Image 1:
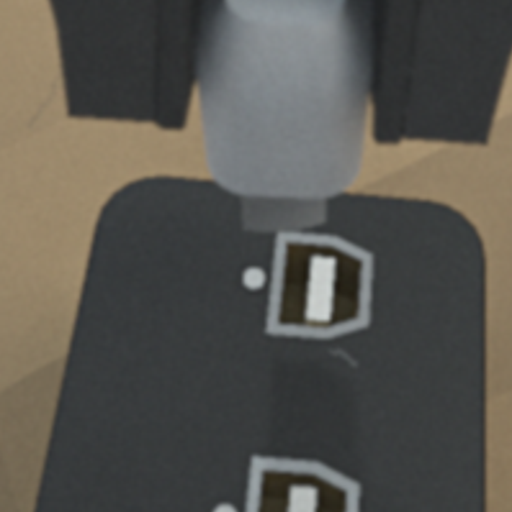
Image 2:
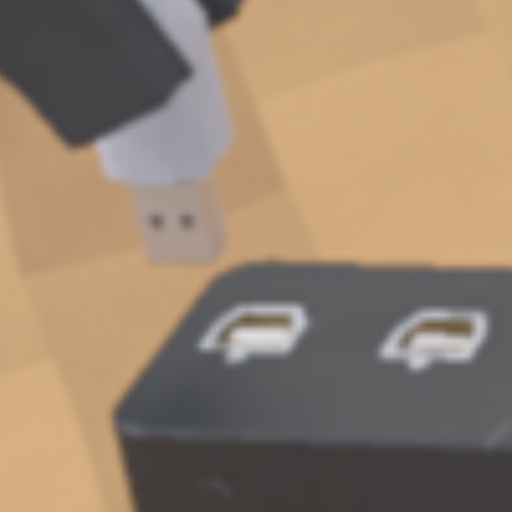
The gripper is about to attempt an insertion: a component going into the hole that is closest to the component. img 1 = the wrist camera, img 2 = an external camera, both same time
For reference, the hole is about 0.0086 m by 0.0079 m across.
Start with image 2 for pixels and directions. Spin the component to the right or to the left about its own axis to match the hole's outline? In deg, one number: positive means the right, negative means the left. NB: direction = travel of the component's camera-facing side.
-1.8
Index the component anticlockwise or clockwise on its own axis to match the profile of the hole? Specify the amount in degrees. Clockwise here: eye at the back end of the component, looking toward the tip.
clockwise, 1.8°
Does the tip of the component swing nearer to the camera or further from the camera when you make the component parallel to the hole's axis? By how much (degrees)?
nearer, 1.4°
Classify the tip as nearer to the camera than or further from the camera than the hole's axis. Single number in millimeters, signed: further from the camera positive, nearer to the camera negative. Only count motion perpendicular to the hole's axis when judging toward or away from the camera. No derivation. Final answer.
-2
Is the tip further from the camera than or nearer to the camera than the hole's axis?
nearer
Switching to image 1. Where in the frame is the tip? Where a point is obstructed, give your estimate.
[286, 193]
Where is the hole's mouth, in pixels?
[321, 285]
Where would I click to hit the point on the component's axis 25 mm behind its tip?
[286, 45]
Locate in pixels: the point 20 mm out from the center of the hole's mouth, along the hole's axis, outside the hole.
[335, 201]
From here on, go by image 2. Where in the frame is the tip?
[193, 247]
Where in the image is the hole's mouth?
[257, 328]
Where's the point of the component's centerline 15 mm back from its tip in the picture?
[164, 133]
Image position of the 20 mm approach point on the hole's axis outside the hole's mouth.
[225, 177]
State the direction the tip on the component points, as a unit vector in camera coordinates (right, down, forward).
[0.07, 0.83, 0.55]
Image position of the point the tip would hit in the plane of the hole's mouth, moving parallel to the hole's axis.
[215, 346]
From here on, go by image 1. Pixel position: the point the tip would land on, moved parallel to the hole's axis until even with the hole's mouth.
[282, 248]
